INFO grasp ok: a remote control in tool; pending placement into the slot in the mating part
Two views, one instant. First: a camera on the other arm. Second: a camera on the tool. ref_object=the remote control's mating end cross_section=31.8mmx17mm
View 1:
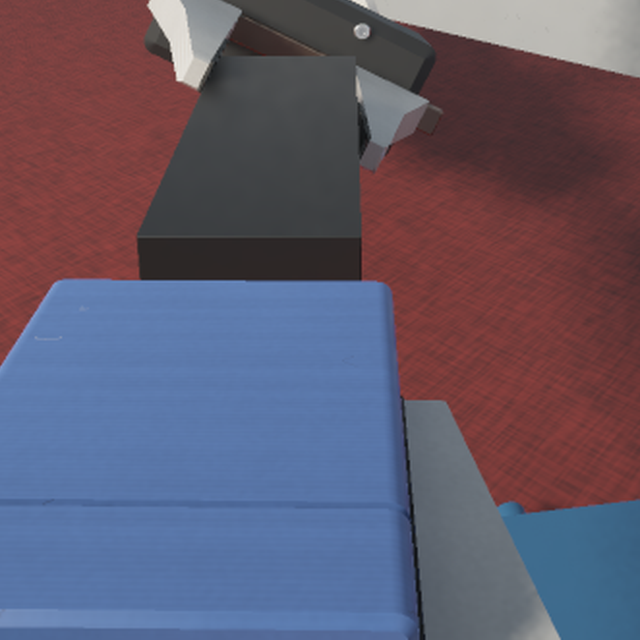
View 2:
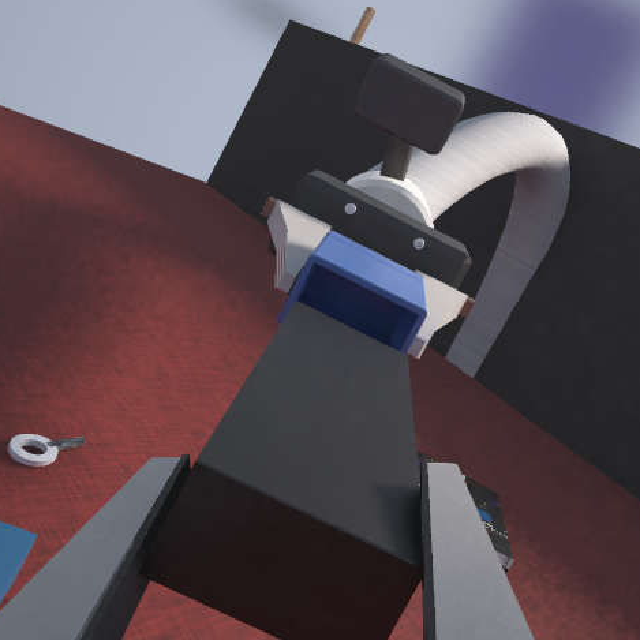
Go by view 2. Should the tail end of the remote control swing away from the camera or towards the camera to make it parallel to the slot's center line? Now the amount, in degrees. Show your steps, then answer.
If it were straight, the remote control would be seen about 21° from end-on
It's seen about 19° from end-on
Its tail end leans 21 - 19 = 2° towards the camera, so its leading end points away from the camera
So: 2° away

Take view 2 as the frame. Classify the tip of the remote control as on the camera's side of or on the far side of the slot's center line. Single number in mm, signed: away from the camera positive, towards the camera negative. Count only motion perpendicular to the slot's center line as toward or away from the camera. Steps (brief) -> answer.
View 2: leading end at (337, 356), slot at (352, 317)
View 1: leading end at (250, 289), slot at (224, 371)
Let g be the gap along the axis, d the offset away from view 2's camera, and s the offset to the right in view 2
s ≈ -0.8 mm
In view 2 it looks 10.6 mm out along the axis: 0.3 g + 0.95 d + 0.01 s = 10.6
In view 1 it looks 11.6 mm out along the axis: 0.57 g - 0.82 d - 0.04 s = 11.6
Solving: g = 25.0 mm, d = 3.3 mm
So: 3.3

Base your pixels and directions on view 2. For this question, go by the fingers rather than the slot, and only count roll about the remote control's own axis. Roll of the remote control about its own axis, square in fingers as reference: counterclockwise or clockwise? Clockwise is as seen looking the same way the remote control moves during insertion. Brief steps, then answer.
Across its leading end, its midline runs from (281, 328) to (392, 384)
Square in the fingers, that would run from (274, 355) to (399, 357)
So it's rolled about 26° clockwise
So: clockwise

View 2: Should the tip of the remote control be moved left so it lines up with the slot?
no

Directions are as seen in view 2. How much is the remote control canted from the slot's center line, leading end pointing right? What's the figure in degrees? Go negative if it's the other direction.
-1
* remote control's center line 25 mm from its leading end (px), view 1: (265, 209)
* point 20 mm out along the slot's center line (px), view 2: (345, 339)
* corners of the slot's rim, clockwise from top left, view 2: (314, 262), (419, 315), (389, 371), (285, 319)
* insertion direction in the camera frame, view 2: [0.01, -0.16, 0.99]
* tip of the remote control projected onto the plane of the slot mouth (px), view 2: (346, 326)
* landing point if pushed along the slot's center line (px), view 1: (227, 396)
